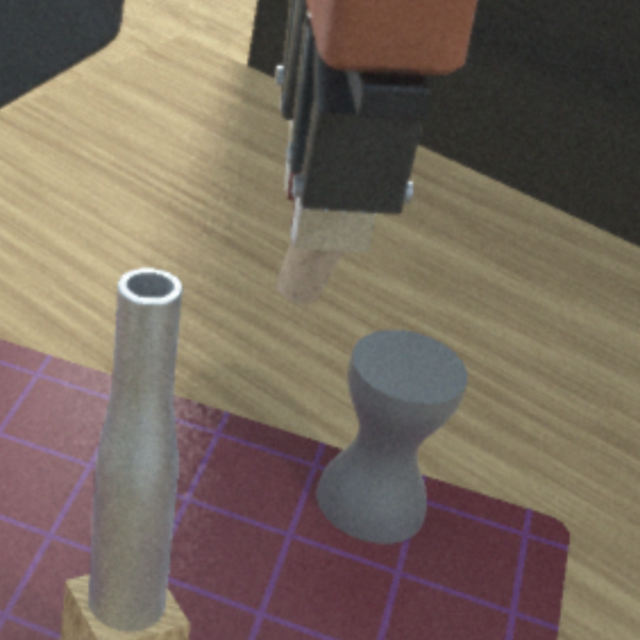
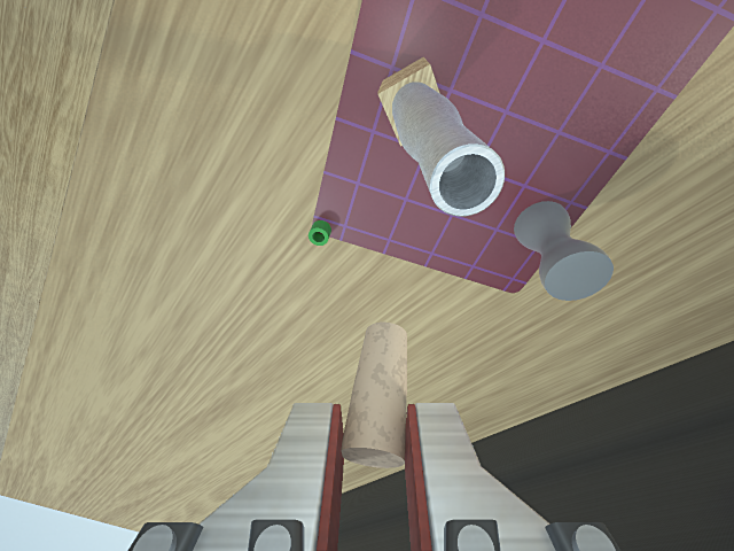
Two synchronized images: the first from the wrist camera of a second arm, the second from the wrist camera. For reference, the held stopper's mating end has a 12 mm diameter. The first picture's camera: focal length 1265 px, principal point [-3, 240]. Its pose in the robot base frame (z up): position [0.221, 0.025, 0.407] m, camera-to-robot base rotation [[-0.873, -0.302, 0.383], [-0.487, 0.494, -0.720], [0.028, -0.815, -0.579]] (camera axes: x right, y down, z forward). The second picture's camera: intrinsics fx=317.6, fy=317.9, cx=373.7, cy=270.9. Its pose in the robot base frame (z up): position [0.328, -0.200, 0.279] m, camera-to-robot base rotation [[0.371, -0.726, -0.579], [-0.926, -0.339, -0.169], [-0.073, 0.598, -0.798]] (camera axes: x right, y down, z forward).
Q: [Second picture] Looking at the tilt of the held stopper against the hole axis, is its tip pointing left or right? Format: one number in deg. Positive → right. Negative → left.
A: 10

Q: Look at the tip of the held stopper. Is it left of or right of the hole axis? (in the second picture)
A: left

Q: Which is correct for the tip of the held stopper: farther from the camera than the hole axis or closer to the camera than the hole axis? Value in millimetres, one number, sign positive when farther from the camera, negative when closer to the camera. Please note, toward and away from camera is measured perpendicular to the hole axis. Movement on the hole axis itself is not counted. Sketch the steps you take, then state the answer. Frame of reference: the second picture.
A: The second picture: tip at [386, 334], hole at [467, 183]
The first picture: tip at [297, 289], hole at [150, 285]
Let g be the gap along the axis, d the offset away from the second picture's camera, and s the offset to the right in the second picture
s ≈ -26.9 mm
In the second picture it looks 18.7 mm out along the axis: 0.42 g + 0.83 d + 0.38 s = 18.7
In the first picture it looks 1.7 mm out along the axis: 0.84 g + 0.16 d + 0.52 s = 1.7
Solving: g = 13.3 mm, d = 28.1 mm
So: 28.1

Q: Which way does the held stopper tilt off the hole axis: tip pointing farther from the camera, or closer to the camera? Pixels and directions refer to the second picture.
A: closer

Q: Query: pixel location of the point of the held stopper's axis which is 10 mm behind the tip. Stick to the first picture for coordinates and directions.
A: [311, 258]

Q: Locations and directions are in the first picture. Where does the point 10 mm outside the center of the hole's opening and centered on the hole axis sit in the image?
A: [152, 252]

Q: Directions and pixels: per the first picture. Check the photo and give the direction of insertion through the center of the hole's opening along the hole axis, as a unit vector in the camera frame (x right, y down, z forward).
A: [0.00, 0.86, 0.51]

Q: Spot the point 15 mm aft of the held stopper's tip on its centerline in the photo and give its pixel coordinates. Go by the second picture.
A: [379, 391]

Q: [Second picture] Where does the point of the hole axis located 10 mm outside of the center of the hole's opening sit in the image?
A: [479, 200]

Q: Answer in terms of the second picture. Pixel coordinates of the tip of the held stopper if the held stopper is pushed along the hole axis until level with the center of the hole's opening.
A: [385, 301]

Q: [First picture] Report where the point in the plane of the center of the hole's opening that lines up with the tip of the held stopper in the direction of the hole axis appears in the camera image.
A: [290, 334]

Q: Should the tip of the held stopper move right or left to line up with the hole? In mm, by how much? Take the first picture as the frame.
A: 36.0 mm left

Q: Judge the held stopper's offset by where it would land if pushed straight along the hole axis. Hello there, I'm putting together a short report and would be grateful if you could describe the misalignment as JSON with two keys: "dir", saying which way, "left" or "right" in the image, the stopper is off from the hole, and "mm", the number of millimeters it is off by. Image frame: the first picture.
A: {"dir": "right", "mm": 36.0}
